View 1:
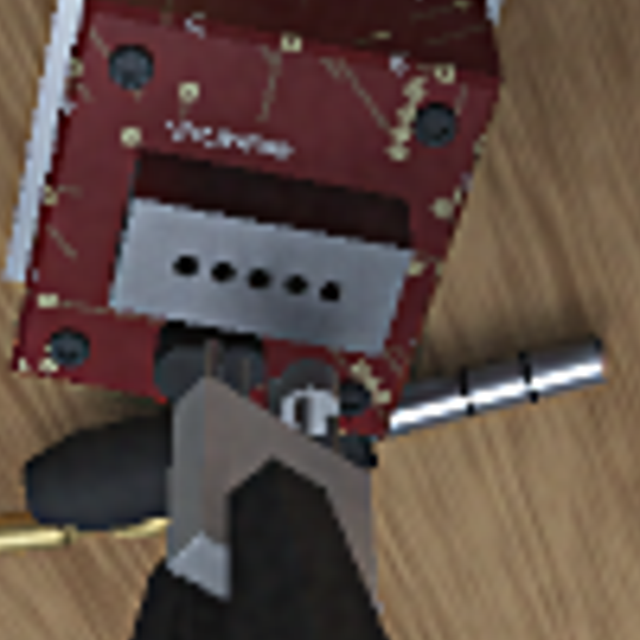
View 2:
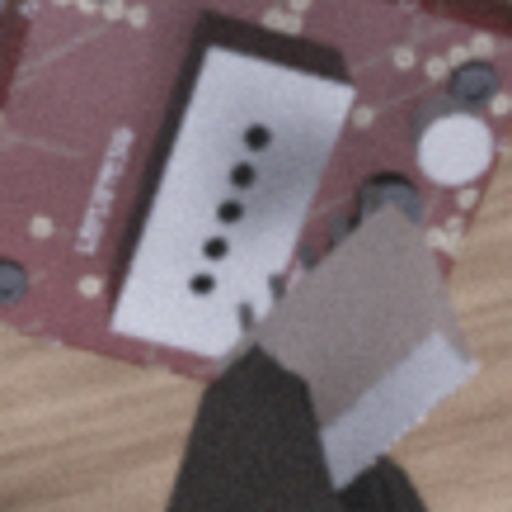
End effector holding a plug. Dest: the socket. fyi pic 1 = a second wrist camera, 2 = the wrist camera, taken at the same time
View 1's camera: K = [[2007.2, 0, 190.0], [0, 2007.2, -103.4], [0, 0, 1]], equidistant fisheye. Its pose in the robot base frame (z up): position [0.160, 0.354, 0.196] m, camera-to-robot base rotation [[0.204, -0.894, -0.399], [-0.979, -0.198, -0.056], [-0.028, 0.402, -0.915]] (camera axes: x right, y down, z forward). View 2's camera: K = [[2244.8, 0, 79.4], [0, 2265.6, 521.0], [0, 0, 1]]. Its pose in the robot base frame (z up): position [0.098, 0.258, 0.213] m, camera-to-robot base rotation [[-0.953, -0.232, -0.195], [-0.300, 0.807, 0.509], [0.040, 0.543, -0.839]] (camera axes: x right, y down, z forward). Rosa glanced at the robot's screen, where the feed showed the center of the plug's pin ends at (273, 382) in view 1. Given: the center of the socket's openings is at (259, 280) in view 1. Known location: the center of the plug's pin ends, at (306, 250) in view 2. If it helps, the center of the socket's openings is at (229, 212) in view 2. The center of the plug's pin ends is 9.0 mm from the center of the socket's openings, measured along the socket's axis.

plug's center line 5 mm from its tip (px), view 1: (273, 416)
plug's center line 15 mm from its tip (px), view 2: (330, 339)
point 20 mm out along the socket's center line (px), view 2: (254, 325)
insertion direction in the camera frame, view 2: [-0.04, -0.54, 0.84]
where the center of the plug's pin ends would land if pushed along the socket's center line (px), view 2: (293, 203)
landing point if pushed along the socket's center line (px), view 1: (272, 325)
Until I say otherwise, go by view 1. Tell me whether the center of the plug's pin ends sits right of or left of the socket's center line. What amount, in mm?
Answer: 1.2 mm right
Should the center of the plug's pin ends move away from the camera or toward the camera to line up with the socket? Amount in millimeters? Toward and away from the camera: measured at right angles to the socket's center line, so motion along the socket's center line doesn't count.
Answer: 5.3 mm toward
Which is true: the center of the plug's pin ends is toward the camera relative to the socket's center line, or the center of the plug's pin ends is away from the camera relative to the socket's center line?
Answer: away
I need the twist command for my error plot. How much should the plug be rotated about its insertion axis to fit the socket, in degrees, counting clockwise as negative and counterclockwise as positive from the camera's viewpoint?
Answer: 26°
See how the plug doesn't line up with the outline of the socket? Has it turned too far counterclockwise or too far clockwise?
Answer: clockwise
